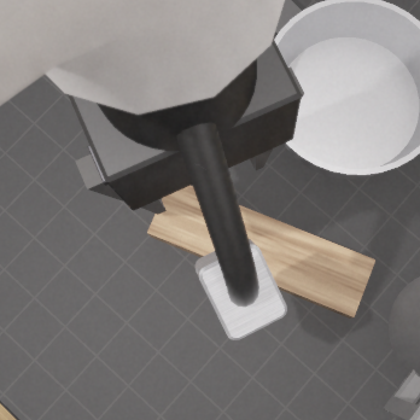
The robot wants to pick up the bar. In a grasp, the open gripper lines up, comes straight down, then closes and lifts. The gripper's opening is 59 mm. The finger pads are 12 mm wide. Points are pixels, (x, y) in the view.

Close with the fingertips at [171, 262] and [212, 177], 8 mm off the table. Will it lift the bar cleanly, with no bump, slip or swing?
Yes.
